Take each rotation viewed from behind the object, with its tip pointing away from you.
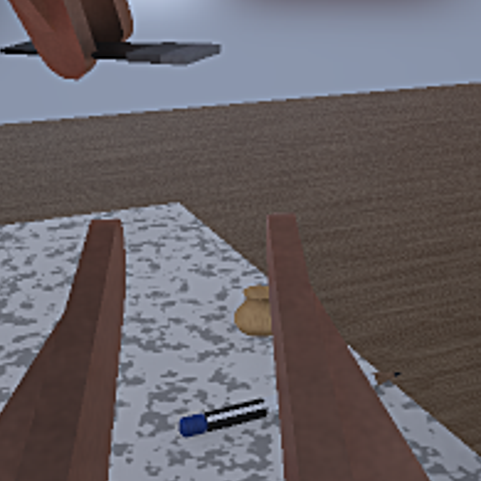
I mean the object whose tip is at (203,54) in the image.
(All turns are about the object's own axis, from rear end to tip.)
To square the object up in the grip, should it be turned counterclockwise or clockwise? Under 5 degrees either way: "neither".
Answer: clockwise
